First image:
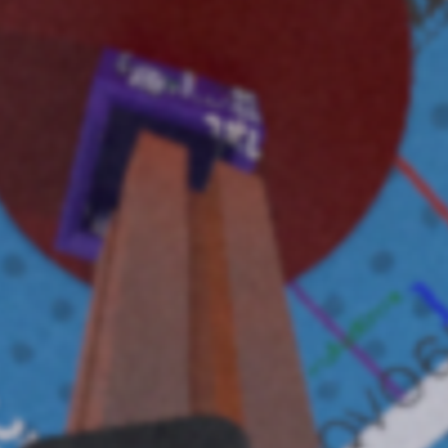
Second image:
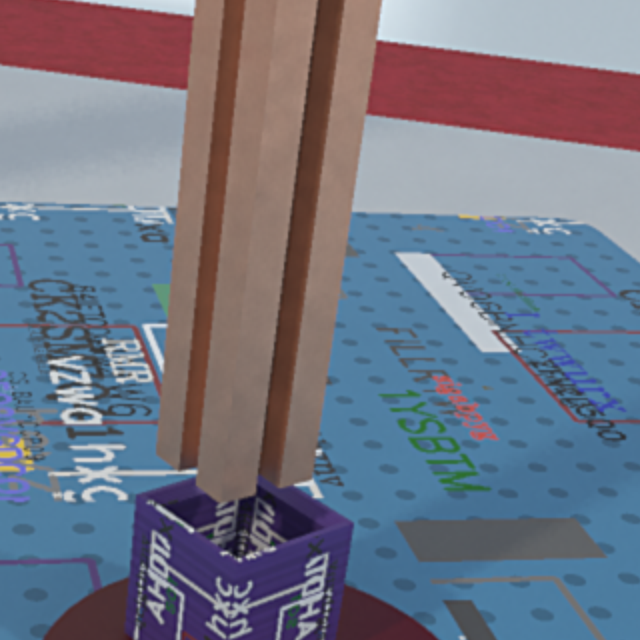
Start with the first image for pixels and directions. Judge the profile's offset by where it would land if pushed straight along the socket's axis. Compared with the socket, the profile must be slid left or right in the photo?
Left
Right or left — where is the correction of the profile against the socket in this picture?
Left
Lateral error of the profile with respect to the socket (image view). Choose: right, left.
Right
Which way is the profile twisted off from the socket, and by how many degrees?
Clockwise, 4°
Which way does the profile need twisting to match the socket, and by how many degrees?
Counterclockwise, 4°
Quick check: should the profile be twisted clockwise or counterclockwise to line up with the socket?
counterclockwise
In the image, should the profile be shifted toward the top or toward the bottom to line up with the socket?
Toward the top
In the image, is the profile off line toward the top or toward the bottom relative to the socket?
Toward the bottom
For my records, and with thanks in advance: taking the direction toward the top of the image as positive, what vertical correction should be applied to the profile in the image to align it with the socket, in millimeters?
+1 mm
